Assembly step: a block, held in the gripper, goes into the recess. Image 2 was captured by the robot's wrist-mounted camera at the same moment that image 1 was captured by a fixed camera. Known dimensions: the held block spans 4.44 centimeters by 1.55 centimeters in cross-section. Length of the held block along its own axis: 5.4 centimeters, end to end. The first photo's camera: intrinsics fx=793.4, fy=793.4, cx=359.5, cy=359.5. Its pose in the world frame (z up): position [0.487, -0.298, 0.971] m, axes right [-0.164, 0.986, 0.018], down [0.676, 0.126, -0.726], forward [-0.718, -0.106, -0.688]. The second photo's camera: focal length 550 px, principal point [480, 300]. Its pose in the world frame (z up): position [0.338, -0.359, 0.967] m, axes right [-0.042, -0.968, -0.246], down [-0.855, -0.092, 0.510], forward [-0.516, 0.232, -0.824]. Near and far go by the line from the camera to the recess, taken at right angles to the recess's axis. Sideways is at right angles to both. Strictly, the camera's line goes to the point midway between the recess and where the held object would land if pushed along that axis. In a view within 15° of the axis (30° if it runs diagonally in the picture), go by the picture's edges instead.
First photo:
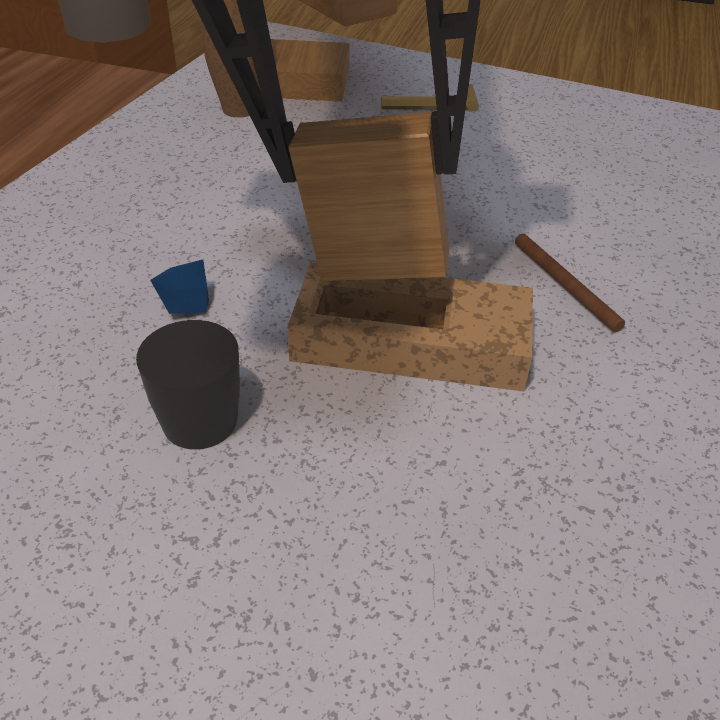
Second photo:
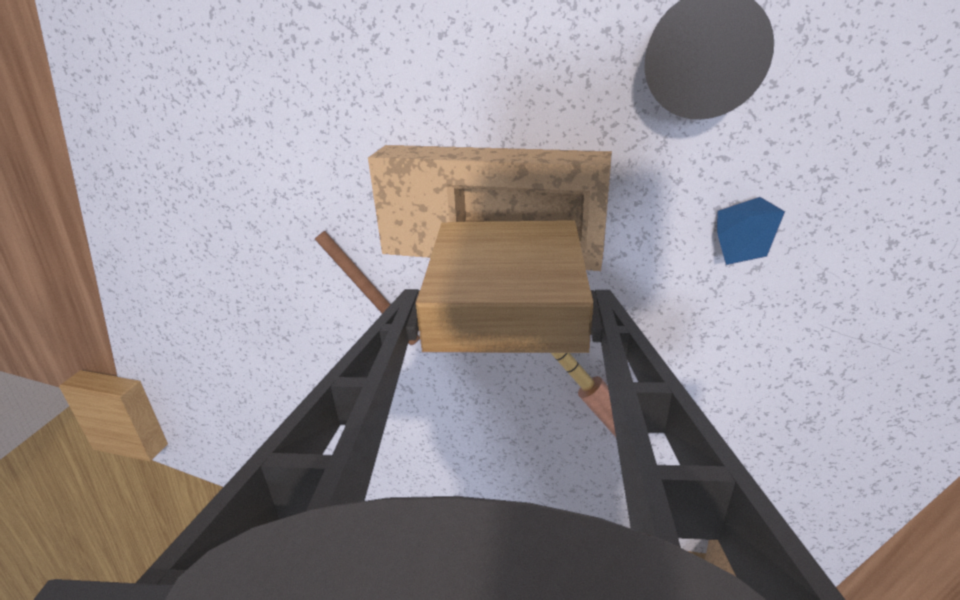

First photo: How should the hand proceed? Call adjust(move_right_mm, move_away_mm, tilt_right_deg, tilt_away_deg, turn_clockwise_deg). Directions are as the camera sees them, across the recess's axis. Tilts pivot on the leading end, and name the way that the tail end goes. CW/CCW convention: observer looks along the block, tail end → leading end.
adjust(-0.7, -3.5, 11, -1, 0)

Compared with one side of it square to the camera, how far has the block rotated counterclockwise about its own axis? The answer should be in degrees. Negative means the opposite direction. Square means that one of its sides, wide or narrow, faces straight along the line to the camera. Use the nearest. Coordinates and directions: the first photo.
-14.1
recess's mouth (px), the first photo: [382, 302]
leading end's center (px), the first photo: [386, 267]
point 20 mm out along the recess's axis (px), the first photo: [384, 258]
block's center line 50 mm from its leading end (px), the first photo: [363, 140]
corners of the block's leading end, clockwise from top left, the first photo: [331, 258], [447, 253], [443, 277], [324, 281]
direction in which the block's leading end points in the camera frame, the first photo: [0.17, 0.73, 0.66]
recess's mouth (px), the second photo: [516, 216]
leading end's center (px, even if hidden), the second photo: [507, 241]
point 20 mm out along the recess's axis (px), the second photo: [504, 240]
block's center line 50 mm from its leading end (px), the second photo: [504, 320]
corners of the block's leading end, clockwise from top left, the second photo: [443, 223], [572, 221], [570, 259], [446, 260]
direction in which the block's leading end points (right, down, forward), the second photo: [0.06, -0.51, 0.86]
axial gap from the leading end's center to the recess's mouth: 13.5 mm
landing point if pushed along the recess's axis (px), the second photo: [515, 226]
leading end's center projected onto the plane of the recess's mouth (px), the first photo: [384, 296]

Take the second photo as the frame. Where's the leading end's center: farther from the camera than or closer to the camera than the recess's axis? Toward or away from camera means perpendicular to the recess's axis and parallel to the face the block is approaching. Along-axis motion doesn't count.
farther

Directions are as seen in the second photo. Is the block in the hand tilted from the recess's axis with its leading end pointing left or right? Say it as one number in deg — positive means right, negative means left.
-9.4
